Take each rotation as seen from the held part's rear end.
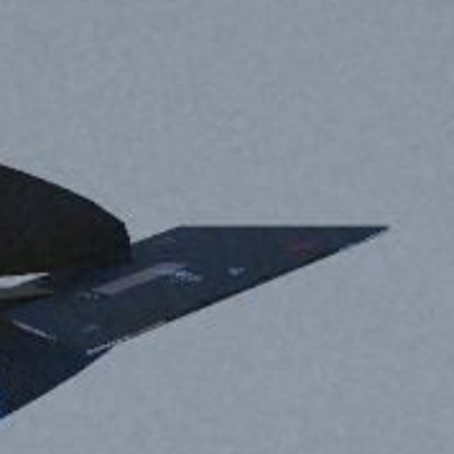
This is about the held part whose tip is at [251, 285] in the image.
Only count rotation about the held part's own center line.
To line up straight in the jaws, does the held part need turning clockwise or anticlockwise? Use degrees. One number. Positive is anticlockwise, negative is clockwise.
+14
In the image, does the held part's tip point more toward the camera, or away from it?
toward
